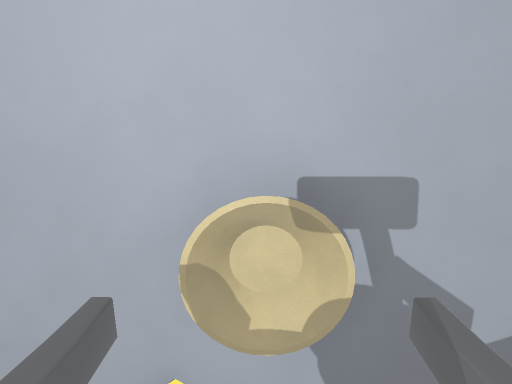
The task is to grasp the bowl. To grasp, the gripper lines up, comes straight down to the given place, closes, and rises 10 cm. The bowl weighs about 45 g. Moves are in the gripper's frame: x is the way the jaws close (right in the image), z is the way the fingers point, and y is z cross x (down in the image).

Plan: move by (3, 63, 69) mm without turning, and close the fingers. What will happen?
It slips out as the fingers close.

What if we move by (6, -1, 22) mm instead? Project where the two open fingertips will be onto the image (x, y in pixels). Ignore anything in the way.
(155, 280) and (403, 280)

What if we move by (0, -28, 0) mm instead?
(104, 238) and (420, 237)

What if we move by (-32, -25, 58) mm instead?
(94, 197) and (295, 196)

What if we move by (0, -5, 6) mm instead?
(121, 294) and (404, 294)

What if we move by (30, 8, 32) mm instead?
(220, 288) and (448, 288)

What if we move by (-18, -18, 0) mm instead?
(52, 267) and (359, 267)
